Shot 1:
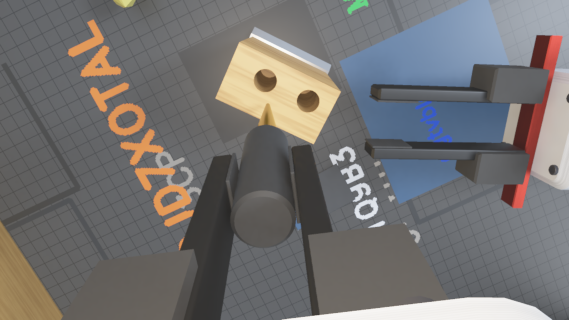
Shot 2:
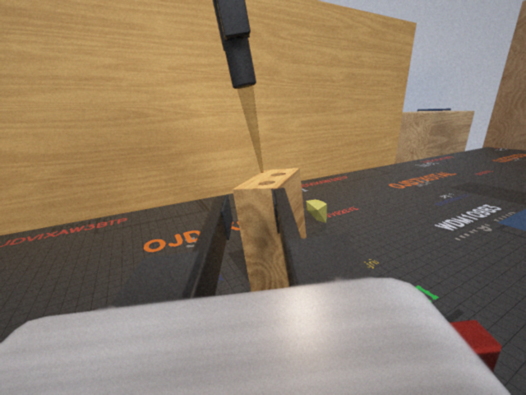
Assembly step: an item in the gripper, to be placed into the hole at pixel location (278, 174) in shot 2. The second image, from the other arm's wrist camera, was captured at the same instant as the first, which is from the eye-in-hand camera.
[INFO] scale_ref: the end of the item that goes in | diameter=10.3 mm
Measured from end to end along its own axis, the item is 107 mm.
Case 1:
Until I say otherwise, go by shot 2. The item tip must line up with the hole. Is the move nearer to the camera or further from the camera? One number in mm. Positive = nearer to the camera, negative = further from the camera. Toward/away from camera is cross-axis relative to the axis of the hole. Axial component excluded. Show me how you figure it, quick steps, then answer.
Leading end at [262, 172], hole at [278, 174]
Gap along the axis ≈ 3.3 mm
Pushed straight in, it lands at [262, 177]
Its miss has a component of 0.6 px nearer to the camera
Scale that way ≈ 0.3 px/mm
Offset = 0.6 / 0.3 = 2.0 mm
=> -2.0
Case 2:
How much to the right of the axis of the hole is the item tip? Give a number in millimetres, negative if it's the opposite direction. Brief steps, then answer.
Leading end at [262, 172], hole at [278, 174]
Gap along the axis ≈ 3.3 mm
Pushed straight in, it lands at [262, 177]
Its miss has a component of 15.7 px to the left
Scale that way ≈ 1.44 px/mm
Offset = 15.7 / 1.44 = 10.9 mm
=> -10.9
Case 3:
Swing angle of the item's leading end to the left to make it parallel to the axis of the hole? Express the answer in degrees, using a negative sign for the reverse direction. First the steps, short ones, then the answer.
Leading end at [262, 172]
50 mm back along its center line: [246, 94]
If it were straight, that would be at [251, 94]
The difference has a component of 4.5 px to the left
At about 1.6 px/mm, that's 4.5 / 1.6 = 2.8 mm
Its rear end leans asin(2.8 / 50) = 3° that way, so its leading end points to the right
=> 3
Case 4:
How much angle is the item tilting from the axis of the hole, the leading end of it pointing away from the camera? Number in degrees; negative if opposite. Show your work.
If it were straight, the item would be seen about 79° from end-on
It's seen about 77° from end-on
Its rear end leans 79 - 77 = 2° nearer to the camera, so its leading end points further from the camera
=> 2
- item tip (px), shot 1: [267, 105]
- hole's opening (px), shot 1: [265, 80]
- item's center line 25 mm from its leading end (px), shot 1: [267, 120]
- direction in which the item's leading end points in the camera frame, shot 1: [-0.03, -0.37, 0.93]
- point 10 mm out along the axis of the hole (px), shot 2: [276, 160]
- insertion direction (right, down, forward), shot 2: [0.14, 0.95, 0.29]
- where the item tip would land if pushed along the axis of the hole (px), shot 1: [268, 104]
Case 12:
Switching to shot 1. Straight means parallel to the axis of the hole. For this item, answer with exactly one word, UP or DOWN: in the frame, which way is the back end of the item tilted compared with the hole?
DOWN
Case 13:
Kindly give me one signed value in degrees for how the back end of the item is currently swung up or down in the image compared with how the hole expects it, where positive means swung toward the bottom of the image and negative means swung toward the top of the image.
+3°
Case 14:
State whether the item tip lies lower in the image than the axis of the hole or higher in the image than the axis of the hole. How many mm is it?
11.0 mm lower
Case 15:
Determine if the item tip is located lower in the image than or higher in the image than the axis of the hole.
lower
